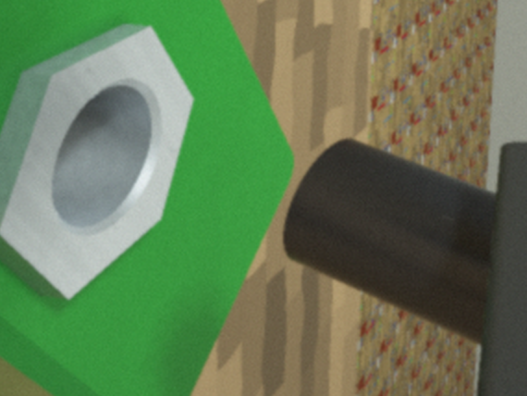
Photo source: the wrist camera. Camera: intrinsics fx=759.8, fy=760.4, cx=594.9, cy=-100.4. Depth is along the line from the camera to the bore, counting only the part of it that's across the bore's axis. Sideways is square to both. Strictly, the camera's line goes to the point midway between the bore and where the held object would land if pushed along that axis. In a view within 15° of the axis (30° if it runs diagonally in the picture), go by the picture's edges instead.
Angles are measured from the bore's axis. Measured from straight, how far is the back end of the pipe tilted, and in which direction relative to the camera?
8°, toward the camera

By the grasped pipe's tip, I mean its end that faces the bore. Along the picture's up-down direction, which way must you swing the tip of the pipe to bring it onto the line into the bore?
Downward

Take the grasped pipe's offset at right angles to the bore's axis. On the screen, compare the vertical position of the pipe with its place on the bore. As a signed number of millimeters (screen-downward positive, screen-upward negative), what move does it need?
-1.9 mm

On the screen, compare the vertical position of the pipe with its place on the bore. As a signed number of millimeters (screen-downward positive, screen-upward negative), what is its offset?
+1.9 mm

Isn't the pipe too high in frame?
No
